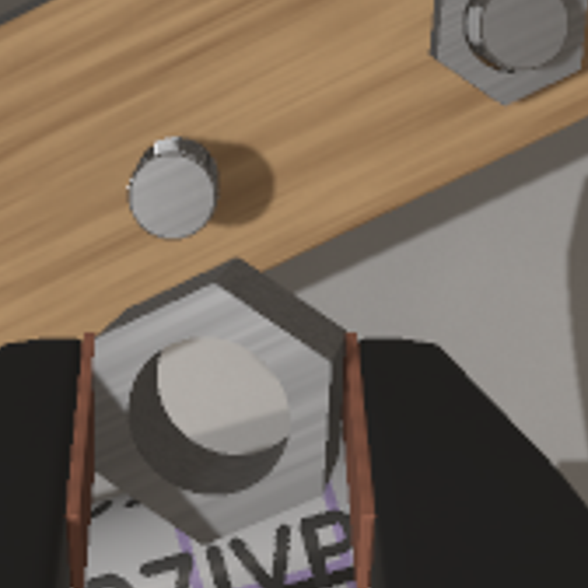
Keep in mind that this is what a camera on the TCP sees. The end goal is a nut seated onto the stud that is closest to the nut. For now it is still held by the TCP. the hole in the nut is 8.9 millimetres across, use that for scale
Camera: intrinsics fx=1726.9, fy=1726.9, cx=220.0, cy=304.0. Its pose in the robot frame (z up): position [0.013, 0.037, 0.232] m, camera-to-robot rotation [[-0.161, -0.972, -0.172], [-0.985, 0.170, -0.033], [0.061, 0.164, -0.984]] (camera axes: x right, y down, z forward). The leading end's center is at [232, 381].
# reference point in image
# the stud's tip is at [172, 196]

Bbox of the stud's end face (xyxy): [128, 152, 216, 240]
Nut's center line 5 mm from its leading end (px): [215, 407]
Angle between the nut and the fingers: 26°
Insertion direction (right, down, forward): [0.01, -0.20, 0.98]
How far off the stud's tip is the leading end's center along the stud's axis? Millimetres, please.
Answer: Unclear from nearly end-on: about 50 to 66 mm. A look from the side would help.
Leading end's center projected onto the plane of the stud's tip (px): [234, 234]
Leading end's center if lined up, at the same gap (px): [137, 325]
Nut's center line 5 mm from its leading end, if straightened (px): [232, 403]
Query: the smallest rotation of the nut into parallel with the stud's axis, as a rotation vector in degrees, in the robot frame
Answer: [11, 1, 0]
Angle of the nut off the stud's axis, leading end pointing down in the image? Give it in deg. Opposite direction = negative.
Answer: -3
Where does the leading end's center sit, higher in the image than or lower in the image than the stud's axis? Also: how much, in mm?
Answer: 3.3 mm lower
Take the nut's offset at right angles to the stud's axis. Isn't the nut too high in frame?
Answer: No
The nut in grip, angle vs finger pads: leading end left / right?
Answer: Right
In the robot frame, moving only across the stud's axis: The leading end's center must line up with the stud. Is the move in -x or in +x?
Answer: +x
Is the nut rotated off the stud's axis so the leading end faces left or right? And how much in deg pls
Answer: 11° right
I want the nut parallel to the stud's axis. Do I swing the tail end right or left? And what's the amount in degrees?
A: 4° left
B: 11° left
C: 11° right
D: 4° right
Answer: C
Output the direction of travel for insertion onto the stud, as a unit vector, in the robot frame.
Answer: [0.02, -0.08, -1.00]
